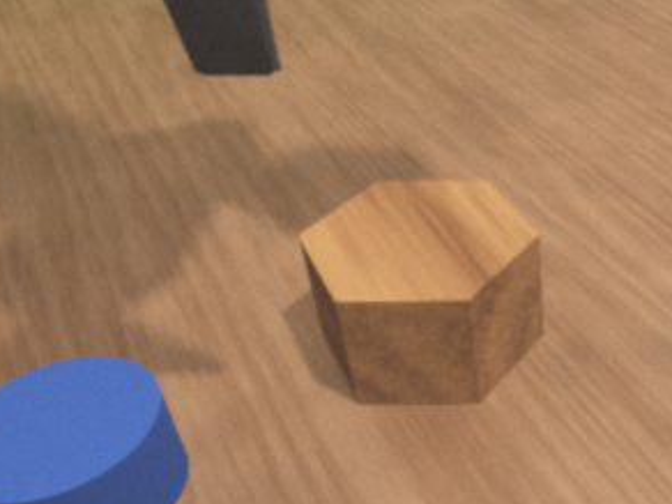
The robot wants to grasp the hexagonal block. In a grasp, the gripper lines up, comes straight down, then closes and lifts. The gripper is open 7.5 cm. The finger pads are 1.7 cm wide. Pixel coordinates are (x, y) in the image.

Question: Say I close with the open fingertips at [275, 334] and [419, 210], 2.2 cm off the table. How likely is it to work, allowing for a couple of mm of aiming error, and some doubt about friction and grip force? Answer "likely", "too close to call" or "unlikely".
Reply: too close to call
